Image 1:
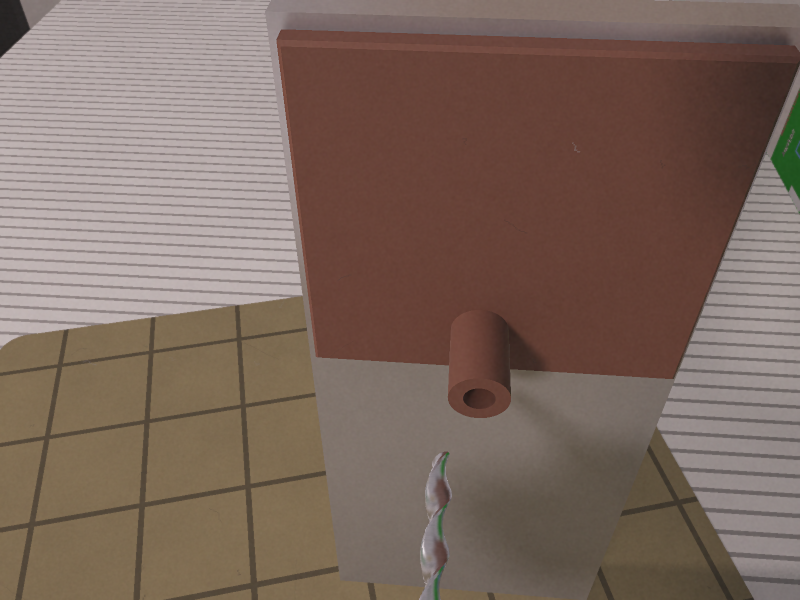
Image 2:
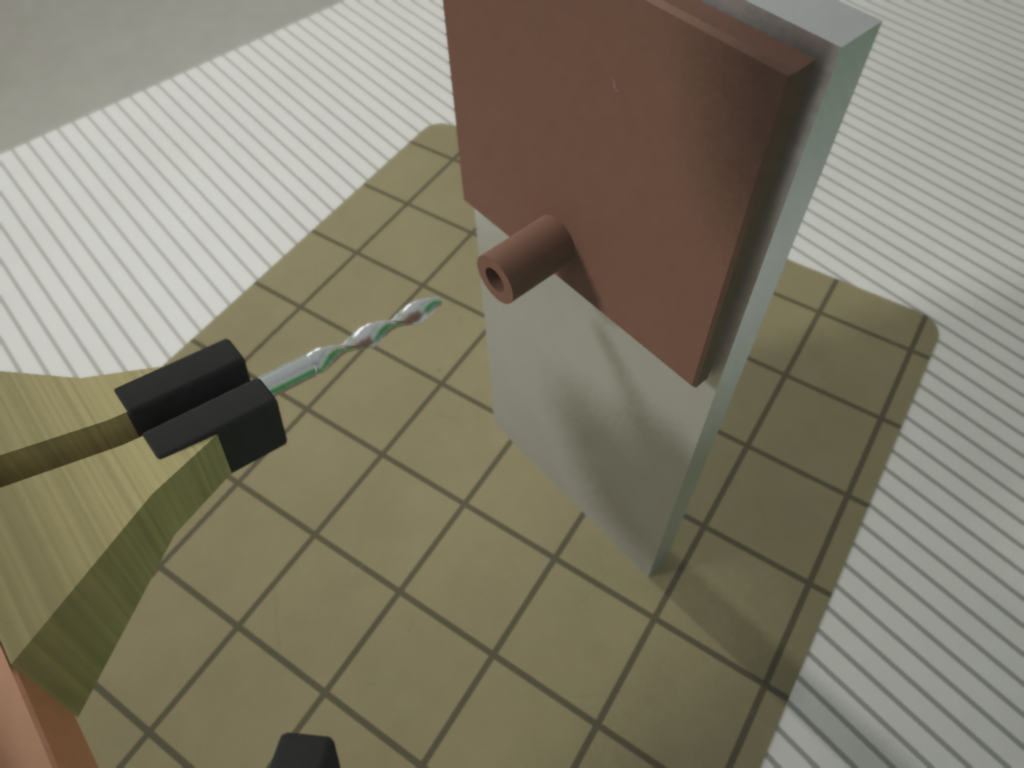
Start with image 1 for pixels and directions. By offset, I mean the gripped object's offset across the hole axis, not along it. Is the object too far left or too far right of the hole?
left

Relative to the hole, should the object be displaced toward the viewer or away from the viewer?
Toward the viewer

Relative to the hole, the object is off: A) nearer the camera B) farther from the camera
B

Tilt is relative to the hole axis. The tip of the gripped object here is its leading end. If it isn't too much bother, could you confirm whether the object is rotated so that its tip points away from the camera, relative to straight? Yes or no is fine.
Yes

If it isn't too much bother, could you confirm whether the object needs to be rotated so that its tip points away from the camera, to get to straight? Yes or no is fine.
No
